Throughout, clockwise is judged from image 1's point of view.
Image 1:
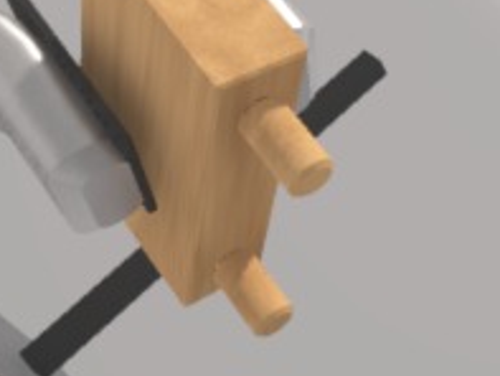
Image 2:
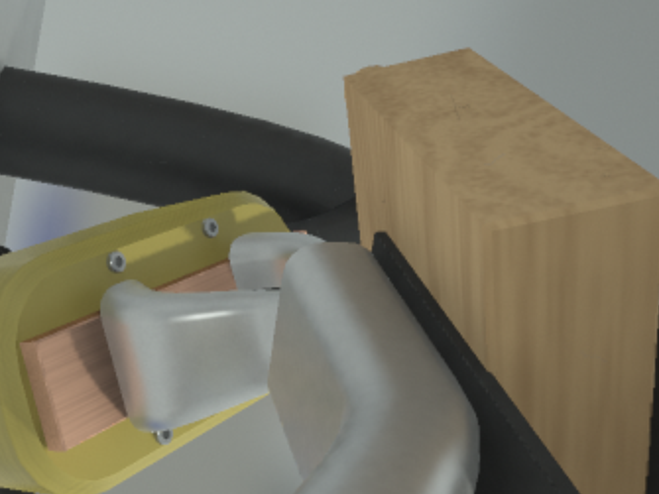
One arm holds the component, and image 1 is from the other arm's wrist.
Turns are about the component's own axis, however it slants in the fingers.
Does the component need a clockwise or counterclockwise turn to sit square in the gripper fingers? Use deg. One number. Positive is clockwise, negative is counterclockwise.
-14
